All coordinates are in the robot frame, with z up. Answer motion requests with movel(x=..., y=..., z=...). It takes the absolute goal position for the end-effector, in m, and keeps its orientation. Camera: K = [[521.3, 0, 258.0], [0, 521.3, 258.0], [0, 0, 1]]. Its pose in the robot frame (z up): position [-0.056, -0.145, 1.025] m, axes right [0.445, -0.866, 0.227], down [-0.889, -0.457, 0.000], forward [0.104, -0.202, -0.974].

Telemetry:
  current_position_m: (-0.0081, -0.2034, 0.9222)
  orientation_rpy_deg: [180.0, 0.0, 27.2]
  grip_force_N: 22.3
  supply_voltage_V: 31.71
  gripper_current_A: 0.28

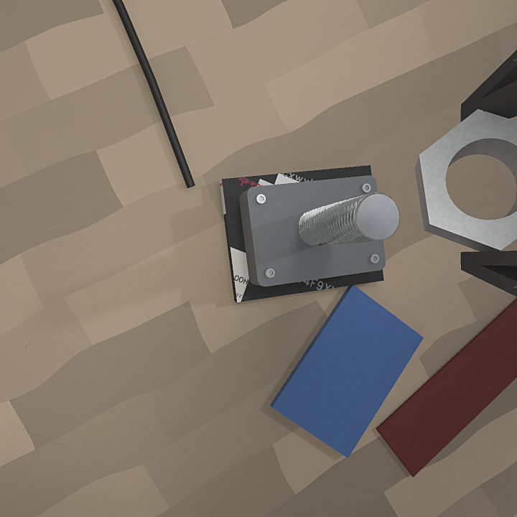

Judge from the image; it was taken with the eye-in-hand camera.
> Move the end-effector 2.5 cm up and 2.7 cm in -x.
movel(x=-0.0351, y=-0.2034, z=0.9472)
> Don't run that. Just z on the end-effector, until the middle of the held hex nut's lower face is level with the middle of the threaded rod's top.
movel(x=-0.0081, y=-0.2034, z=0.8751)
